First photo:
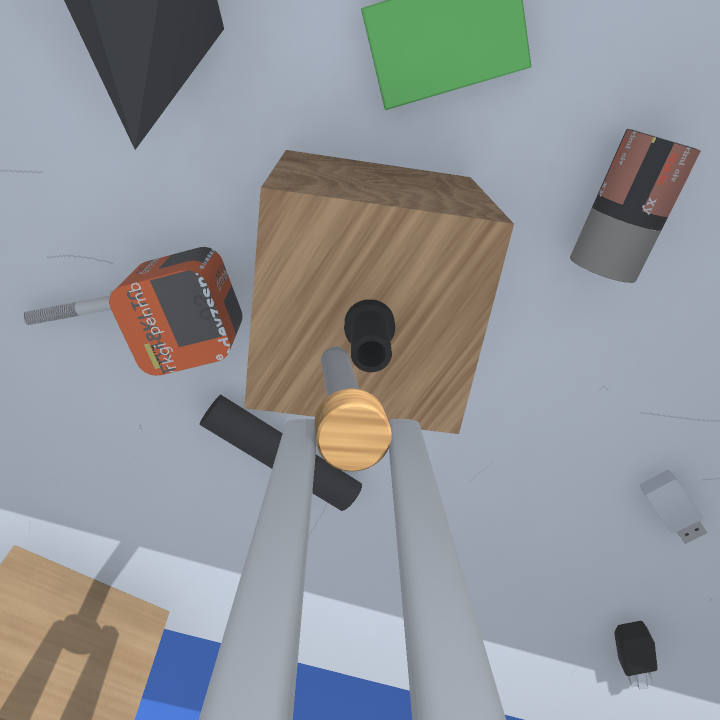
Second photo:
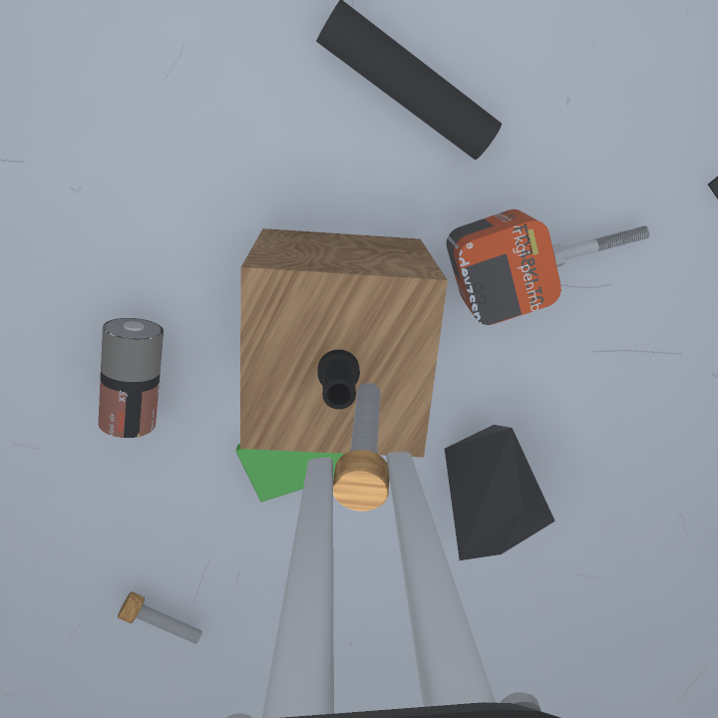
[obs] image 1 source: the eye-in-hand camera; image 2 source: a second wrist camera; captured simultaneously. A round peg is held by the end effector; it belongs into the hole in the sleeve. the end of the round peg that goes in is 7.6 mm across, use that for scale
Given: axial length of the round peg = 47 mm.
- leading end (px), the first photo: (335, 360)
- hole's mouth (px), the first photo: (371, 354)
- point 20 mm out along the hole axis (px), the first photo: (373, 391)
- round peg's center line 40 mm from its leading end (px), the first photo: (350, 424)
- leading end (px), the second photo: (368, 392)
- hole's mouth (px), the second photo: (339, 394)
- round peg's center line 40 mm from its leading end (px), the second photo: (361, 473)
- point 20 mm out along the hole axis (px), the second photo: (339, 423)
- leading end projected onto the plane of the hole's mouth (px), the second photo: (368, 390)
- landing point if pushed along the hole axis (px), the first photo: (335, 356)
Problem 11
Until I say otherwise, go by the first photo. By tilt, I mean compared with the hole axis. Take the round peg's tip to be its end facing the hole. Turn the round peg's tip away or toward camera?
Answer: toward
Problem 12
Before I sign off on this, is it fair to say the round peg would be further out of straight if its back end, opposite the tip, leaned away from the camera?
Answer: No
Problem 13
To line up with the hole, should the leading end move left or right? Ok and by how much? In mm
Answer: right, 9.8 mm
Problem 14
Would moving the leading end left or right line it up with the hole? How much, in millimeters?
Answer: right, 9.8 mm
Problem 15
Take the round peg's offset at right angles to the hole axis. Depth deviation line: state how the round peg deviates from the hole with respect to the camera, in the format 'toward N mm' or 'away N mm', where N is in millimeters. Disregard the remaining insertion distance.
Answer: away 0.8 mm
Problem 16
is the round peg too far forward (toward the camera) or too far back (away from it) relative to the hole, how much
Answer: too far back, 0.8 mm
